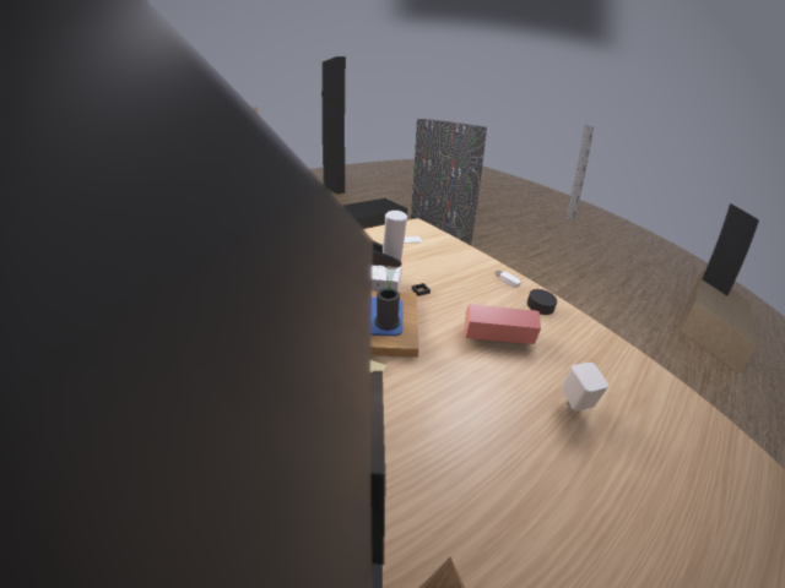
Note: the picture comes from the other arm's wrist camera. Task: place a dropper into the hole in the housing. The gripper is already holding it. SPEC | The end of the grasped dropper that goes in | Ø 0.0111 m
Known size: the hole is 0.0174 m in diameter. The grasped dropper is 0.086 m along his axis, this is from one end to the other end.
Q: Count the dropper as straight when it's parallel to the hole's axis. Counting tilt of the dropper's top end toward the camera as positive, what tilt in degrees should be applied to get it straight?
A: -9°
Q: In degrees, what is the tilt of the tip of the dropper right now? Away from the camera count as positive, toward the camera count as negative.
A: +9°
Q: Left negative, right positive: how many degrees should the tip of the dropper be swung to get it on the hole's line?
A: 3°
